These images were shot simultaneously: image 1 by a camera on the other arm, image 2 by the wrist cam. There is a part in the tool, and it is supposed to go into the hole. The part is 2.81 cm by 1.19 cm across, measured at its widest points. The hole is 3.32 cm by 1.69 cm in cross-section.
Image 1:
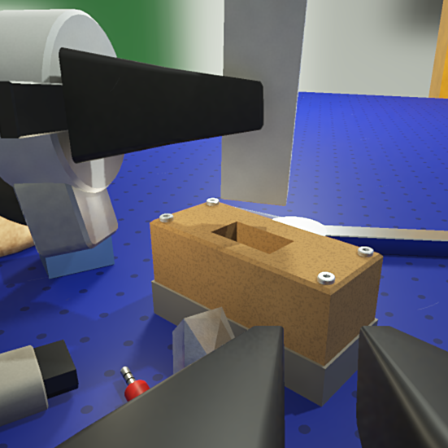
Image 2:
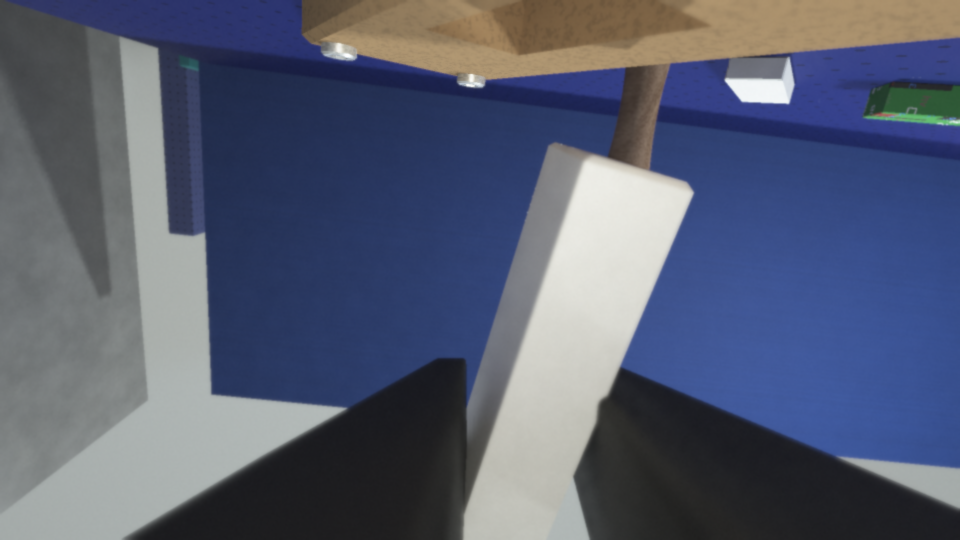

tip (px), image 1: (254, 197)
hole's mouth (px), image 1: (252, 236)
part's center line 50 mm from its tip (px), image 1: (262, 81)
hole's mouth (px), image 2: (547, 28)
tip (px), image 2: (607, 158)
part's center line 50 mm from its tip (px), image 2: (501, 457)
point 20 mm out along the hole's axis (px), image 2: (524, 191)
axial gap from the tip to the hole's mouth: 14 mm
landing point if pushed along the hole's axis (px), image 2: (629, 38)
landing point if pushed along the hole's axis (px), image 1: (254, 227)
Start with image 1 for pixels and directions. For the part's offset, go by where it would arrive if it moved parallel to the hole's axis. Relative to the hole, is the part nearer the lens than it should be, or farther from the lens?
Farther
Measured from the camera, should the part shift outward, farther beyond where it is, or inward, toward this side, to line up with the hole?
Inward
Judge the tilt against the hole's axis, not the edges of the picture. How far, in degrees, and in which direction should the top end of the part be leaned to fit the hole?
2° to the left
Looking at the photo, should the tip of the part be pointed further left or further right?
It should be pointed further right.
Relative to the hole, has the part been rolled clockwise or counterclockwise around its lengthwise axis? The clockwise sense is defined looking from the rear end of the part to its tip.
counterclockwise
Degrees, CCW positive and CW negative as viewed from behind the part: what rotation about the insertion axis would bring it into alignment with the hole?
-34°
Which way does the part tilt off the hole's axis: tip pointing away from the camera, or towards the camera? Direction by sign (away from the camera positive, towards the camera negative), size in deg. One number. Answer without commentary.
9
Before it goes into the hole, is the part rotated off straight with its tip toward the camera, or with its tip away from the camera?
It's rotated with its tip away from the camera.
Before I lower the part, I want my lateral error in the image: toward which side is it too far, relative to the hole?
The right.
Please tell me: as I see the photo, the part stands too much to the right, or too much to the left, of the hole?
Too much to the right
